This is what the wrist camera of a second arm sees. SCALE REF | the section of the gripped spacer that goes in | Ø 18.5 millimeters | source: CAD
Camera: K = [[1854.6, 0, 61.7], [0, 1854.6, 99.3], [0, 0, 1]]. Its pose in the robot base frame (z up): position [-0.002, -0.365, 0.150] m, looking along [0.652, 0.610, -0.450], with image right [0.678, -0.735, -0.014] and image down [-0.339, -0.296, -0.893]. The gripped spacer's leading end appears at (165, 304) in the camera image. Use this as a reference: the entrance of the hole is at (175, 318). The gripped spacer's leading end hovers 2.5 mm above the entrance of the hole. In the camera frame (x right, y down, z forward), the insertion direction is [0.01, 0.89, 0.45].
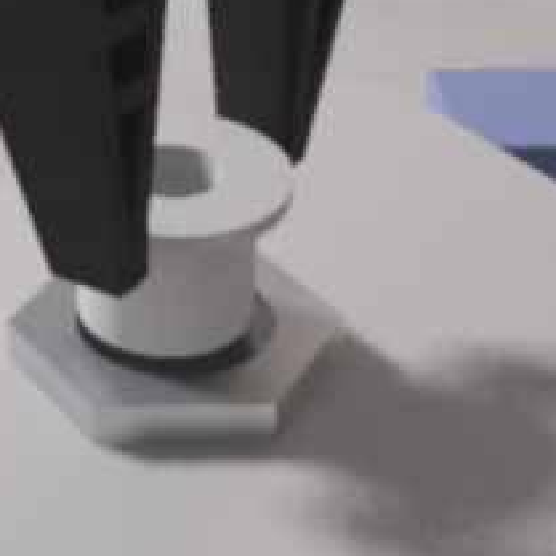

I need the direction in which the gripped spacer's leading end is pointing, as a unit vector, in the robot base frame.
[0.00, 0.04, -1.00]
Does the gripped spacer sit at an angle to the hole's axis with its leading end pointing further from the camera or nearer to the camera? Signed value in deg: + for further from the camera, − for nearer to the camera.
1.5
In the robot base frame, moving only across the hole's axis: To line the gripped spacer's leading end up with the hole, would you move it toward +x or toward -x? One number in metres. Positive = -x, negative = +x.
-0.0017
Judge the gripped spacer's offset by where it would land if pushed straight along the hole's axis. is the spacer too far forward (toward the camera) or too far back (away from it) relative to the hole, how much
too far forward, 1.2 mm
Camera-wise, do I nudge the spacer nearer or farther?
farther
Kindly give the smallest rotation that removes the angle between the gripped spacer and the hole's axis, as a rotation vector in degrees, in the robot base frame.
[-2, 0, 0]
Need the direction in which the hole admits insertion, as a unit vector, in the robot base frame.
[0.00, 0.00, -1.00]
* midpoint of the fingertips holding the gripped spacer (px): (183, 213)
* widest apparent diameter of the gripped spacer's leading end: 174 px
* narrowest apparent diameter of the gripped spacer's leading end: 99 px
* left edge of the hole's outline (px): (75, 316)
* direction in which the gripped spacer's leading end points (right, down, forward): [-0.01, 0.88, 0.47]
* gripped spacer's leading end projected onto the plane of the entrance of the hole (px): (164, 324)
